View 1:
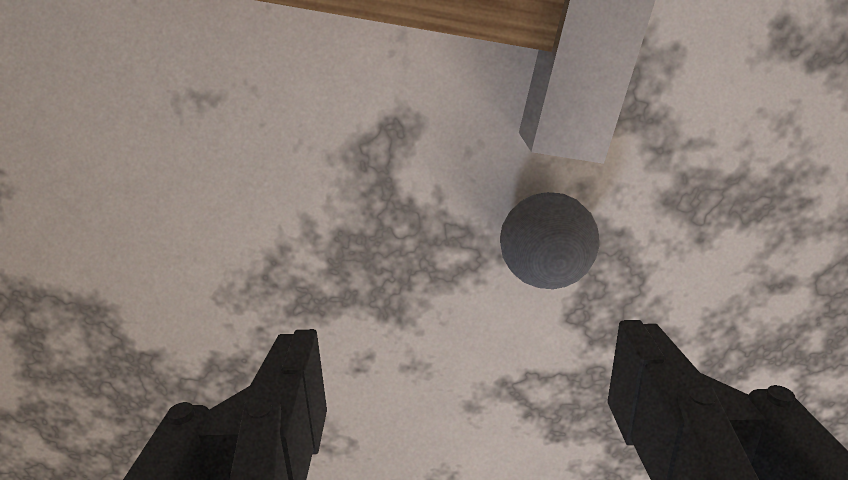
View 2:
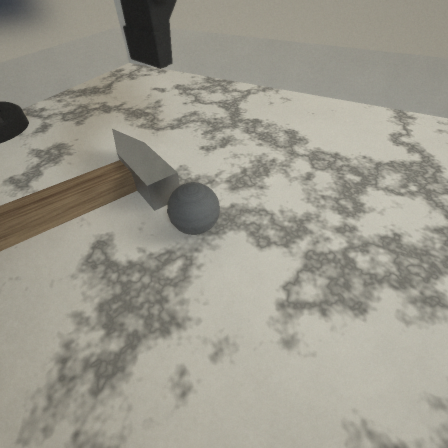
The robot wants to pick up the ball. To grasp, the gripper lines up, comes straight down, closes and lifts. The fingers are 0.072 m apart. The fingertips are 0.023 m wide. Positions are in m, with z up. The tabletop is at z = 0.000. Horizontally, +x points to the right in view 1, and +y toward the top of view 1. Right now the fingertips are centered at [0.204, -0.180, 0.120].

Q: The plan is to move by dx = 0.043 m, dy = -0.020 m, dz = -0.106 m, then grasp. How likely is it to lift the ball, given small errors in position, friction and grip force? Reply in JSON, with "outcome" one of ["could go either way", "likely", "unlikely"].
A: {"outcome": "likely"}

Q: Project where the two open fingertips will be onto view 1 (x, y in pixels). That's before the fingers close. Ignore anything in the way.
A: [461, 250] and [626, 245]
